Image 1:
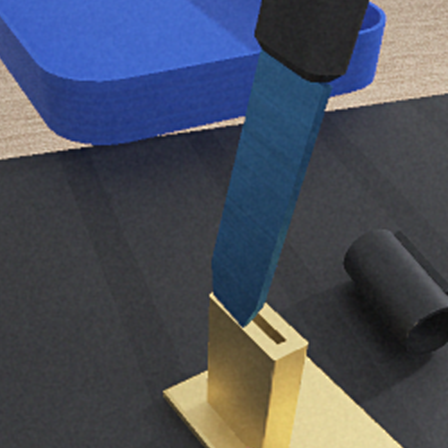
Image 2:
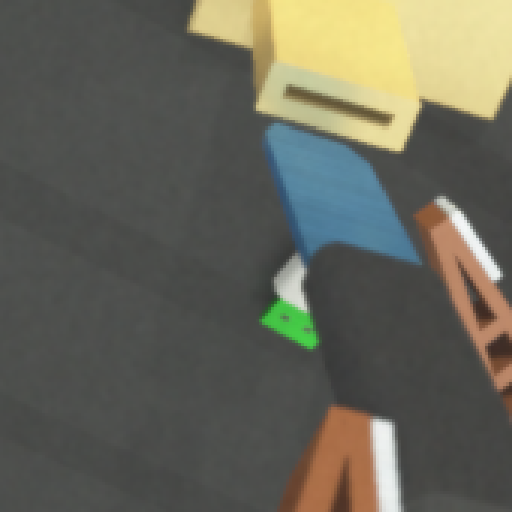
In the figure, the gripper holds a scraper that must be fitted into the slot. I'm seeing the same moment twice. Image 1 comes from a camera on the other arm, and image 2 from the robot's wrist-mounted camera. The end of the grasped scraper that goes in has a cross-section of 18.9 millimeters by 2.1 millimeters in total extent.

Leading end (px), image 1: (229, 310)
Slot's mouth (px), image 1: (257, 318)
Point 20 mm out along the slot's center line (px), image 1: (263, 249)
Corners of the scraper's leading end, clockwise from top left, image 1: (213, 295), (216, 294), (246, 327), (242, 328)
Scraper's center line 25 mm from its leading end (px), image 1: (254, 217)
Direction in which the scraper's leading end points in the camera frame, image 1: [-0.20, 0.70, 0.68]
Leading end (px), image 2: (309, 136)
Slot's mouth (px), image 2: (338, 106)
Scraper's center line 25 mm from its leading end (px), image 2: (333, 192)
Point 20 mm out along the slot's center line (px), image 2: (347, 167)
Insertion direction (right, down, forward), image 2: [0.02, -0.58, 0.81]
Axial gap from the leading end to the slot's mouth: 3 mm
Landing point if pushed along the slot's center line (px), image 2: (308, 129)
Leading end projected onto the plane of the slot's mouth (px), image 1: (228, 319)
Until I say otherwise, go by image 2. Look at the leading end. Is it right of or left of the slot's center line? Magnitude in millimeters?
6 mm left
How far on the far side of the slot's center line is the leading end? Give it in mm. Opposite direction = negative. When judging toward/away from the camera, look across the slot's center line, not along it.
4
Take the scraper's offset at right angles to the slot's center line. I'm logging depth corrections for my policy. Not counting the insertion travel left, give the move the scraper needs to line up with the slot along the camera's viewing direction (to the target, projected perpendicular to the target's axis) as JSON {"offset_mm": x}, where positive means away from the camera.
{"offset_mm": -4}
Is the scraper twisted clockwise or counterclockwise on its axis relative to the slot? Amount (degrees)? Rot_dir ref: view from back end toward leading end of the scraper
2.2° clockwise
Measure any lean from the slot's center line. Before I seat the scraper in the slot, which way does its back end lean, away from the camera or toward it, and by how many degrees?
Toward the camera, by 8.9 degrees.
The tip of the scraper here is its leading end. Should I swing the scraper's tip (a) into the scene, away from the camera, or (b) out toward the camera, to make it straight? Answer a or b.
b
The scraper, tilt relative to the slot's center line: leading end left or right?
Left
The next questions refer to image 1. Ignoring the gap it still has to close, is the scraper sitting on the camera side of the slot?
Yes
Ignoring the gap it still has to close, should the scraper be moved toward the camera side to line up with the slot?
No
